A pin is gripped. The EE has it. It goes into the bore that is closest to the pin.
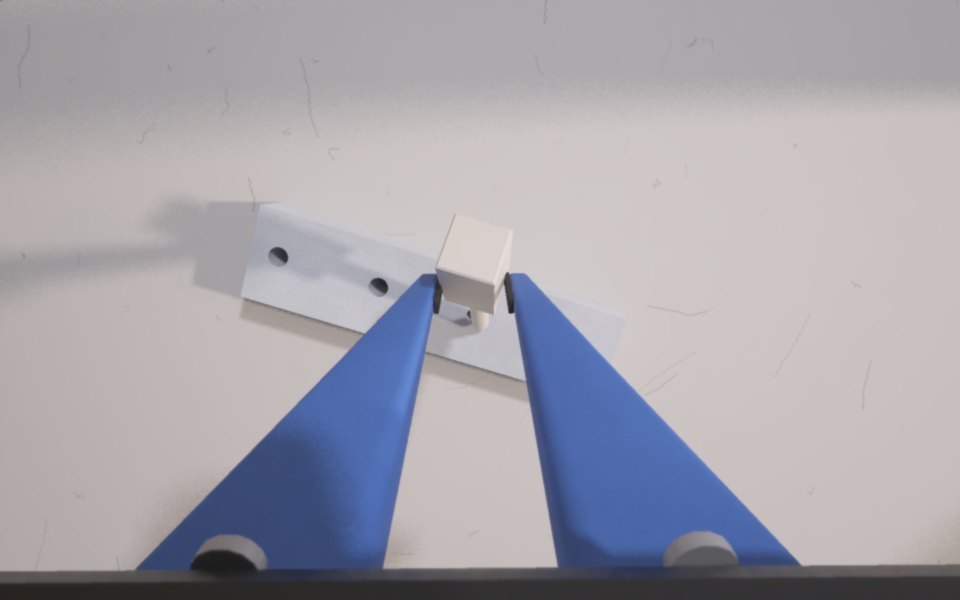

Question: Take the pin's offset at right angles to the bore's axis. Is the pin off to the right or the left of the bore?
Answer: It's off to the right.
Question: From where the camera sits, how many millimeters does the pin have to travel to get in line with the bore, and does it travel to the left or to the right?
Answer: 1.7 mm, to the left
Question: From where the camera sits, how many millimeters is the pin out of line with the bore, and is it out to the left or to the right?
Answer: 1.7 mm, to the right
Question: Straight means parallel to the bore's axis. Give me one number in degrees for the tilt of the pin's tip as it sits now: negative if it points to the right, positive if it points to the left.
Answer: -2°
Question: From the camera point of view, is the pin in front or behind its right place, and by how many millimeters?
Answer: Behind, 1.2 mm
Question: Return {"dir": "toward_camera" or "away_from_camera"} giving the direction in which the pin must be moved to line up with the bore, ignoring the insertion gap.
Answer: {"dir": "toward_camera"}
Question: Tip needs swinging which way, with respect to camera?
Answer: Toward the camera.
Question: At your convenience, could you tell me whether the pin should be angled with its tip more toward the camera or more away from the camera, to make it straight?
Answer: Toward
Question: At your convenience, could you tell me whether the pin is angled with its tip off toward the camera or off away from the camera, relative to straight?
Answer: Away
